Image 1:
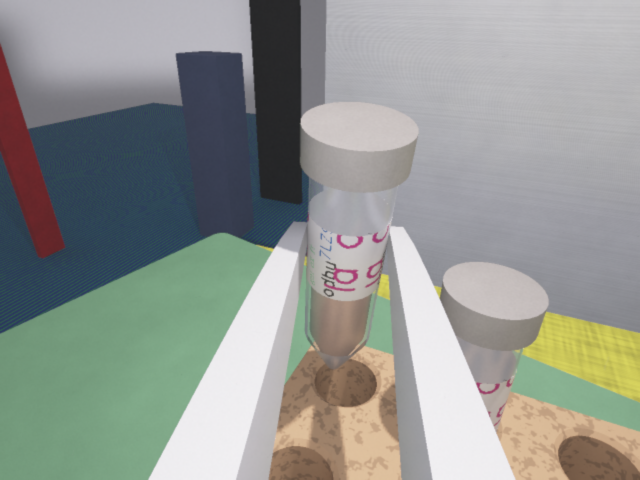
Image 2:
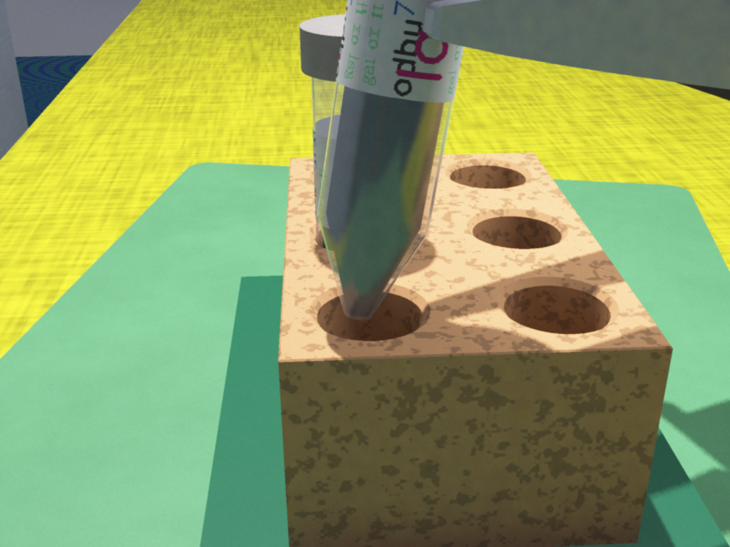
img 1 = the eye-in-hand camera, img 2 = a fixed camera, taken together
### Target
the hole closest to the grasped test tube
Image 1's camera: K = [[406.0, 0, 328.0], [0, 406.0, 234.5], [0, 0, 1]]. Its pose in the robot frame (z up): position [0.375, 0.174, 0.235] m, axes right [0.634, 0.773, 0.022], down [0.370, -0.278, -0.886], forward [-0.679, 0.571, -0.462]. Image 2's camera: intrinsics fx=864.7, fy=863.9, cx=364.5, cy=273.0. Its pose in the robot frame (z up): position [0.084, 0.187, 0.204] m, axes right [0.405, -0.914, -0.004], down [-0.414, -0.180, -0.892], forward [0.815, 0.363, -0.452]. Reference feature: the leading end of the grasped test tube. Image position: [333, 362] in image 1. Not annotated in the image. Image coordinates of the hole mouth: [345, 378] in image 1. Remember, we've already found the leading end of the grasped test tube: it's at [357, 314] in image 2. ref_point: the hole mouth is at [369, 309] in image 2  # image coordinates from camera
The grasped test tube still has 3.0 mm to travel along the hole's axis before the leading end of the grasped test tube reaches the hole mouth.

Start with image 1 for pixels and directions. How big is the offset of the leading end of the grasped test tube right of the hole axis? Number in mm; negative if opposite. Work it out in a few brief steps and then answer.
Tip at [333, 362], hole at [345, 378]
Gap along the axis ≈ 3.0 mm
Pushed straight in, it lands at [333, 367]
Its miss has a component of 13.0 px left
Scale that way ≈ 2.1 px/mm
Offset = 13.0 / 2.1 = 6.2 mm
Final answer: -6.2

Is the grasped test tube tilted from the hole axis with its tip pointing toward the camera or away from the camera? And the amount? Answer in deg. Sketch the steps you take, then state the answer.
If it were straight, the grasped test tube would be seen about 45° from end-on
It's seen about 34° from end-on
Its upper end leans 45 - 34 = 11° toward the camera, so its tip points away from the camera
Final answer: away, 11°

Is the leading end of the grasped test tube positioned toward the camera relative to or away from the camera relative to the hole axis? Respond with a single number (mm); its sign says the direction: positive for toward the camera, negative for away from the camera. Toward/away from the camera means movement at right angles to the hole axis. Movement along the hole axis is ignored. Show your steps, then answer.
Image 1: tip at [333, 362], hole at [345, 378]
Image 2: tip at [357, 314], hole at [369, 309]
Let g be the gap along the axis, d the offset away from image 1's camera, and s the offset to the right in image 1
s ≈ -6.2 mm
In image 1 it looks 6.5 mm out along the axis: 0.68 g + 0.73 d + 0.02 s = 6.5
In image 2 it looks -1.3 mm out along the axis: 0.87 g - 0.19 d + 0.45 s = -1.3
Solving: g = 3.1 mm, d = 6.2 mm
Final answer: -6.2

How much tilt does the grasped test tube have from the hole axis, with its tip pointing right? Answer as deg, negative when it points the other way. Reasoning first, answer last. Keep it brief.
Tip at [333, 362]
50 mm back along its center line: [341, 290]
If it were straight, that would be at [336, 275]
The difference has a component of 5.5 px right
At about 2.42 px/mm, that's 5.5 / 2.42 = 2.3 mm
Its upper end leans asin(2.3 / 50) = 3° that way, so its tip points left
Final answer: -3
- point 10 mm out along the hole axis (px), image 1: [346, 362]
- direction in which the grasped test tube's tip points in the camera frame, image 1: [-0.06, 0.78, 0.63]
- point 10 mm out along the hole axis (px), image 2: [369, 277]
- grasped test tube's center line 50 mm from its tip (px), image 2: [388, 129]
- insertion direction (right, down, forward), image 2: [0.00, 0.89, 0.45]
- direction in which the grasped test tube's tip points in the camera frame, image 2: [-0.15, 0.93, 0.34]
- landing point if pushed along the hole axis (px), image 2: [357, 324]
